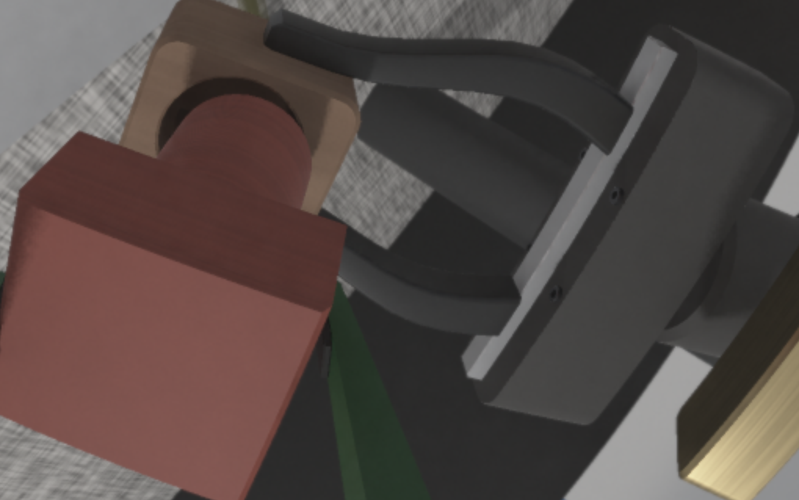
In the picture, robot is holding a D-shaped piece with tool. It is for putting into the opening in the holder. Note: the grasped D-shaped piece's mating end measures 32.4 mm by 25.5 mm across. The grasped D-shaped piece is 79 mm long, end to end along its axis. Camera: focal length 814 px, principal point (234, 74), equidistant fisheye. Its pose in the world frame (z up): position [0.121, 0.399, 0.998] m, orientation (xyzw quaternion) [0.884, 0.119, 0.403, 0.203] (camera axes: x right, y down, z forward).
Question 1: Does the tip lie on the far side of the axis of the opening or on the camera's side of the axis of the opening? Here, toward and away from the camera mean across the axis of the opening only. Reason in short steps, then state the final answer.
Tip at (242, 158), opening at (229, 146)
Gap along the axis ≈ 3.9 mm
Pushed straight in, it lands at (243, 151)
Its miss has a component of 2.8 px away from the camera
Scale that way ≈ 3.84 px/mm
Offset = 2.8 / 3.84 = 0.7 mm
Answer: Far side

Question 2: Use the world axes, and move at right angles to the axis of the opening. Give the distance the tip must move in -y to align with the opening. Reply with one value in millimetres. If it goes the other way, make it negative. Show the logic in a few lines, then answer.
Move right ≈ -3.4 mm, along [0.63, 0.25, 0.73]
Move away from the camera ≈ -0.7 mm, along [0.23, -0.97, 0.13]
y: -3.4 × 0.25 + -0.7 × -0.97 = -0.2 mm
Answer: 0.2

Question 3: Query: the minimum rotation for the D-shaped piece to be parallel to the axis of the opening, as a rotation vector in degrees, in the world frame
[-2, 8, -1]

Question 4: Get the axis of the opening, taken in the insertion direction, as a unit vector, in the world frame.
[0.74, 0.08, -0.67]

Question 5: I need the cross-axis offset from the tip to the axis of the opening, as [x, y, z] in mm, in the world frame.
[-2.3, -0.1, -2.6]

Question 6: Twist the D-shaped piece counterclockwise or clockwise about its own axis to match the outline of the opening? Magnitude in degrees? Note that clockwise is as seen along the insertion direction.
5 degrees clockwise

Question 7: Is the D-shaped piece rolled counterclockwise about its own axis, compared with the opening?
Yes

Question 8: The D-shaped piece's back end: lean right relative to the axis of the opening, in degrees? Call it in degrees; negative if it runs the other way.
-9

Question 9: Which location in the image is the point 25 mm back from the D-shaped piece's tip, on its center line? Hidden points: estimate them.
(217, 208)

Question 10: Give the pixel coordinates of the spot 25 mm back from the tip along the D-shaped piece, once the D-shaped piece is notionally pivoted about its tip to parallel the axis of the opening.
(235, 212)

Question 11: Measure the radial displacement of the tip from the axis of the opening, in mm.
3.4
